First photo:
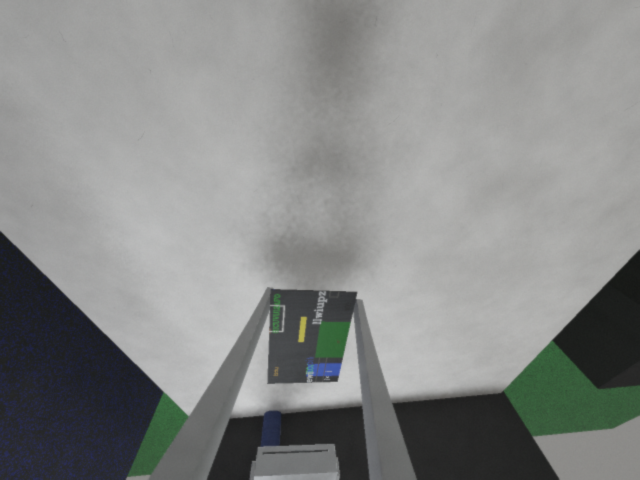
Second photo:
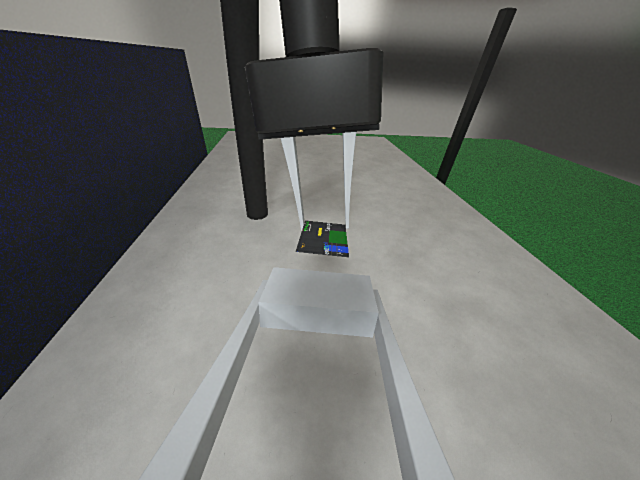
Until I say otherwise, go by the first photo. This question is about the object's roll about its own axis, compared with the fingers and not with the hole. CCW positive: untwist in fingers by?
-10°

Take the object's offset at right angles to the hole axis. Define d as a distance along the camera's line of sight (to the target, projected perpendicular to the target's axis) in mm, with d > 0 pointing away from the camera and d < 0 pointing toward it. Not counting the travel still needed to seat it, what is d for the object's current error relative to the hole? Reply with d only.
12.3

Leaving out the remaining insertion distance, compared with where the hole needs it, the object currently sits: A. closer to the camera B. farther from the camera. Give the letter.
B
